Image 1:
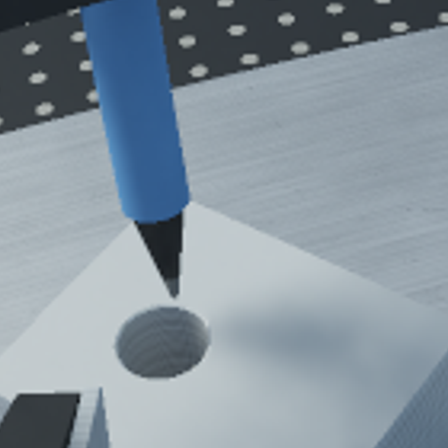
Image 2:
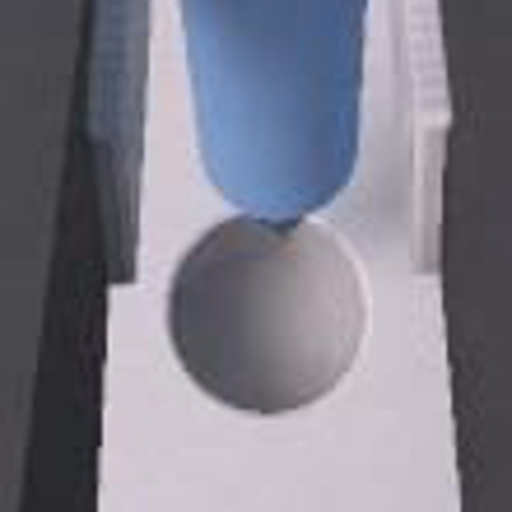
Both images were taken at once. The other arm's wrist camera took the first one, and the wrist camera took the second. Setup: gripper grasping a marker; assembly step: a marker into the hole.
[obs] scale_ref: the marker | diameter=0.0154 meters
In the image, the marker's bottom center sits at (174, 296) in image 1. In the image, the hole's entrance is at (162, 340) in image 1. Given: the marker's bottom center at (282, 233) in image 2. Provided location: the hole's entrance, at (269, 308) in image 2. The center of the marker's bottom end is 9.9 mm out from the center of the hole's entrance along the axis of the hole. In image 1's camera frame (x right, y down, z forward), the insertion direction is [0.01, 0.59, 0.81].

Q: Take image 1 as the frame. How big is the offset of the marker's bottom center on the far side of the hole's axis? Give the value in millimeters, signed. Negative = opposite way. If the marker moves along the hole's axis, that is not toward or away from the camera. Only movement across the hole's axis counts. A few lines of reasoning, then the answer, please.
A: Bottom at (174, 296), hole at (162, 340)
Gap along the axis ≈ 9.9 mm
Pushed straight in, it lands at (180, 324)
Its miss has a component of 12.1 px farther from the camera
Scale that way ≈ 3.19 px/mm
Offset = 12.1 / 3.19 = 3.8 mm
=> +3.8
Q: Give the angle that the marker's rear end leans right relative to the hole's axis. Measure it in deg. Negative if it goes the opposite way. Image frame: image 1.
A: 0
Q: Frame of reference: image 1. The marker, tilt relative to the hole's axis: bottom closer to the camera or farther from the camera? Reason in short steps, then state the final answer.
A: Bottom at (174, 296)
50 mm back along its center line: (138, 112)
If it were straight, that would be at (143, 135)
The difference has a component of 25.8 px farther from the camera
At about 3.08 px/mm, that's 25.8 / 3.08 = 8.4 mm
Its rear end leans asin(8.4 / 50) = 10° that way, so its bottom points closer to the camera
=> Closer
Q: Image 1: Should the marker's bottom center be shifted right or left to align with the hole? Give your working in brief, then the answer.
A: Bottom at (174, 296), hole at (162, 340)
Gap along the axis ≈ 9.9 mm
Pushed straight in, it lands at (180, 324)
Its miss has a component of 20.6 px right
Scale that way ≈ 4.22 px/mm
Offset = 20.6 / 4.22 = 4.9 mm
=> Left
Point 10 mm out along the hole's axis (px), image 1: (156, 313)
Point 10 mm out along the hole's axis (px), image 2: (279, 291)
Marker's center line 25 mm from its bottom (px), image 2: (279, 150)
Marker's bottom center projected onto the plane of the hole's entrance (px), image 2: (272, 252)
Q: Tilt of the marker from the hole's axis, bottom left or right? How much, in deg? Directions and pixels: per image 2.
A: 8° right
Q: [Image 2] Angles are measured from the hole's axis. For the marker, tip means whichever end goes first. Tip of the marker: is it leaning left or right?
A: Right.
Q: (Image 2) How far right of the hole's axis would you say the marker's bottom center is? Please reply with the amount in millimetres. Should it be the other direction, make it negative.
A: +0.2
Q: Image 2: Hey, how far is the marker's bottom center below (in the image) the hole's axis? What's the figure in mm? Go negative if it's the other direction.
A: -6.2
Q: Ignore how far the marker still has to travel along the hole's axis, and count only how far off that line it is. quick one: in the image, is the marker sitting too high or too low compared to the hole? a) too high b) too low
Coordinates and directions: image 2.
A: a
